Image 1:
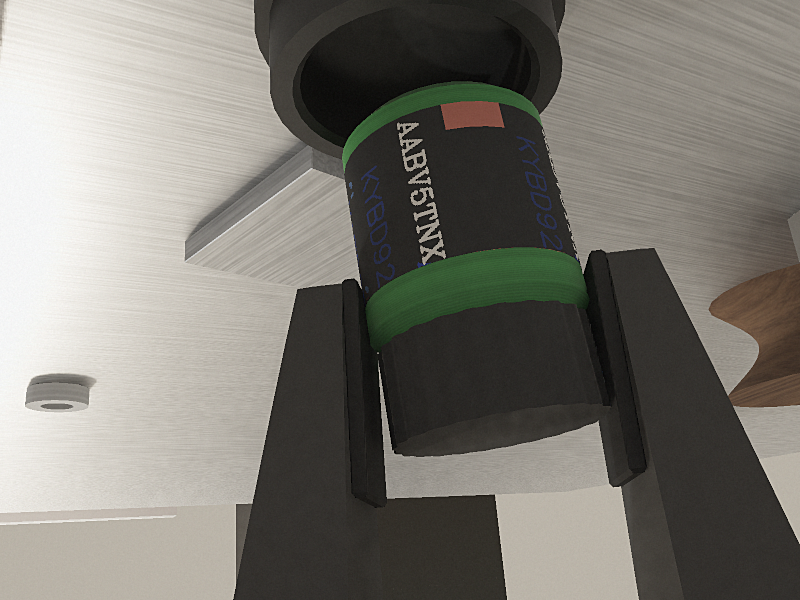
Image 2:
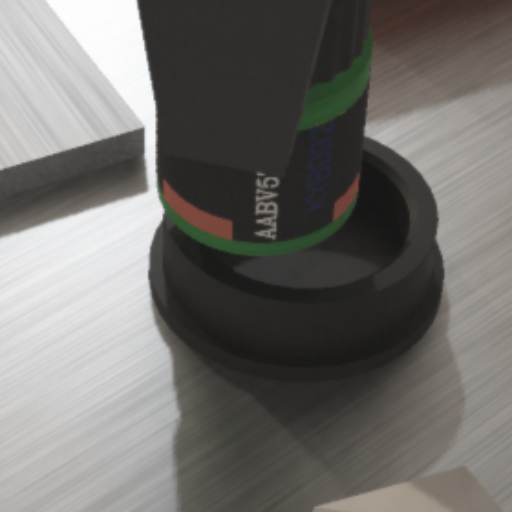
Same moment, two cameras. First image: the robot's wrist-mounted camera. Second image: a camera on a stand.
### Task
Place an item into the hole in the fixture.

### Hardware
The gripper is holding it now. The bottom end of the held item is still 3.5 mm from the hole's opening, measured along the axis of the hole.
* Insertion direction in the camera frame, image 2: [-0.05, 0.78, 0.62]
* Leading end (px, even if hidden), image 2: (257, 191)
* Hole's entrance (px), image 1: (416, 93)
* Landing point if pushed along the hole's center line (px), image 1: (436, 116)

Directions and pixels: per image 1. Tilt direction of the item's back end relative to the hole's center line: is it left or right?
Right
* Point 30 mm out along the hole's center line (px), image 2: (314, 36)

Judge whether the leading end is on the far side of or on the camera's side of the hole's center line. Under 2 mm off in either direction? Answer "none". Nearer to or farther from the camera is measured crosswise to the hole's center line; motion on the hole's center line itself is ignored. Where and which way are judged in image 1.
Far side

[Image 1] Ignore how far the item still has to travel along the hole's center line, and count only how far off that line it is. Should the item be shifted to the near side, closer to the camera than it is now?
Yes
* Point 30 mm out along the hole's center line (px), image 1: (436, 298)
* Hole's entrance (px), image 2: (301, 207)

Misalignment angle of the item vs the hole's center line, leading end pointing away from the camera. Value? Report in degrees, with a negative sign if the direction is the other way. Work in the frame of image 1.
1
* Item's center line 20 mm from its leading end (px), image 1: (465, 263)
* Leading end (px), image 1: (439, 136)
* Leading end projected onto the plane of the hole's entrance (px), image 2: (256, 210)

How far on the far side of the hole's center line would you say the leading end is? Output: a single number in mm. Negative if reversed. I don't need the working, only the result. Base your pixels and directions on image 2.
-1

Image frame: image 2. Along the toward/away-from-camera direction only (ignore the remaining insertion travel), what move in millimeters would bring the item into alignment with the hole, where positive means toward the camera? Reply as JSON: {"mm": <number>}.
{"mm": -1}
